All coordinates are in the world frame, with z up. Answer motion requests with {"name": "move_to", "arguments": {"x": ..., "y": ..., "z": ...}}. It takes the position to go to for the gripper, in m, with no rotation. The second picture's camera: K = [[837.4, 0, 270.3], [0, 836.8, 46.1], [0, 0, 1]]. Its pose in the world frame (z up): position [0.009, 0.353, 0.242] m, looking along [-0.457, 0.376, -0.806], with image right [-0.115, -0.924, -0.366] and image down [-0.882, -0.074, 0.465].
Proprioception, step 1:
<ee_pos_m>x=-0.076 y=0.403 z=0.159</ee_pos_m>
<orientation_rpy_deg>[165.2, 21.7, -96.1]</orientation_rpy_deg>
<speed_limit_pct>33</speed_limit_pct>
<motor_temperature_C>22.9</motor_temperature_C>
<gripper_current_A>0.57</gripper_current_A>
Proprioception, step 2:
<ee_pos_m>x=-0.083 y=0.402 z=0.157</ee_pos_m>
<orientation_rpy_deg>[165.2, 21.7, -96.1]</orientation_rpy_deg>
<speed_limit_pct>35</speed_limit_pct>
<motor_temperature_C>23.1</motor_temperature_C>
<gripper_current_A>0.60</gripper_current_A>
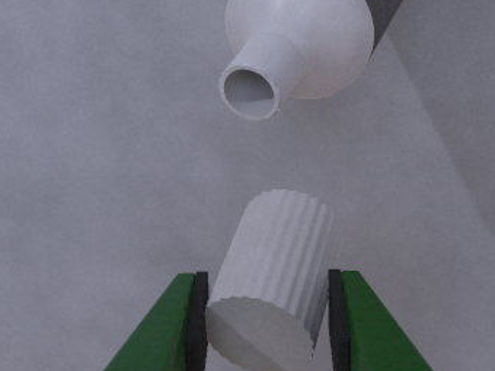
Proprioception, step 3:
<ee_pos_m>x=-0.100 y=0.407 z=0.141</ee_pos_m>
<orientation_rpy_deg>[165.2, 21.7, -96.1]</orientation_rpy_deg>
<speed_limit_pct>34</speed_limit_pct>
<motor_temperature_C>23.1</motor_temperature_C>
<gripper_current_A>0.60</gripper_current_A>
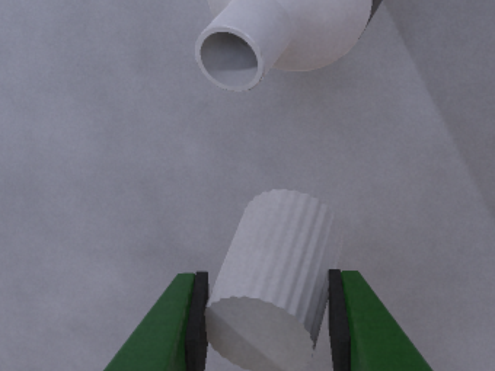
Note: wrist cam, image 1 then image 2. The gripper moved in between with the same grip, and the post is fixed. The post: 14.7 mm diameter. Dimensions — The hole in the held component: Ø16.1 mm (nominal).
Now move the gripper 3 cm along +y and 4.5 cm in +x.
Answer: {"name": "move_to", "arguments": {"x": -0.055, "y": 0.437, "z": 0.141}}
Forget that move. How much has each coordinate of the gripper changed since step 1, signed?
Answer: x=-0.024 y=0.004 z=-0.018
